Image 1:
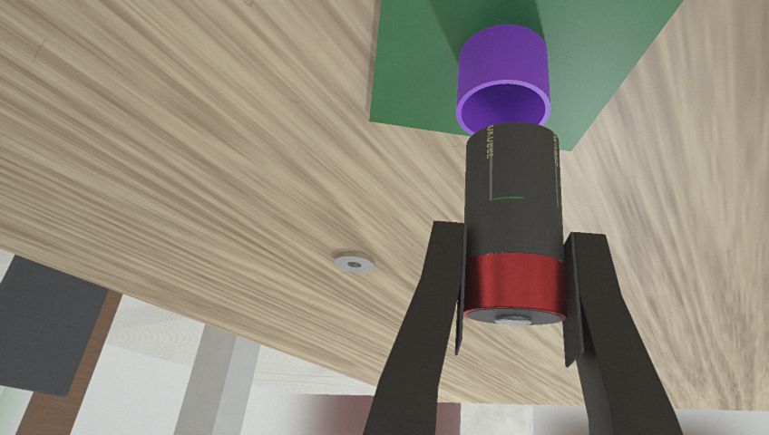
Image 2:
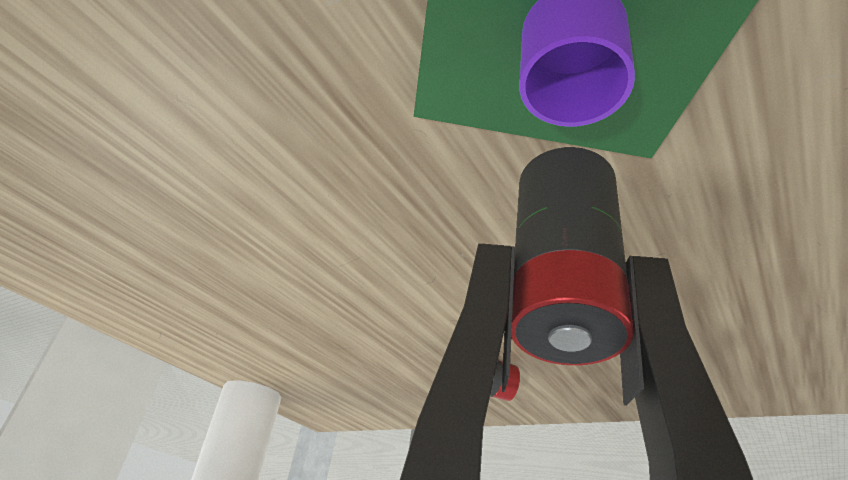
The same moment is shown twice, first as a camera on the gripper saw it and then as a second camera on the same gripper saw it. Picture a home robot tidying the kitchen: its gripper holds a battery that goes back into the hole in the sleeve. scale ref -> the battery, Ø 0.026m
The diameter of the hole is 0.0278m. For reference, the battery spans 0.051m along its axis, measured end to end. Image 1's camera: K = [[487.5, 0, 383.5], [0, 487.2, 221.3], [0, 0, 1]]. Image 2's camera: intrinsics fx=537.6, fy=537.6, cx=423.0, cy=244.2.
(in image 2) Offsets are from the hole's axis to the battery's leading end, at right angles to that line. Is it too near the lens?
No
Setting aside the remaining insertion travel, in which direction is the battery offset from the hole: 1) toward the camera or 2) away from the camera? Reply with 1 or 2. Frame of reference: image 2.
2
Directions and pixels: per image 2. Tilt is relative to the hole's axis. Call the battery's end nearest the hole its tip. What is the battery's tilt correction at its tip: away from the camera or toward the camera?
The tip needs 8° toward the camera.
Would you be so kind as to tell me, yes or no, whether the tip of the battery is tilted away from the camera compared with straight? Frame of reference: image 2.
Yes
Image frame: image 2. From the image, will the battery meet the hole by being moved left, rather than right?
No
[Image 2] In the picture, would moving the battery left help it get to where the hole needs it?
No
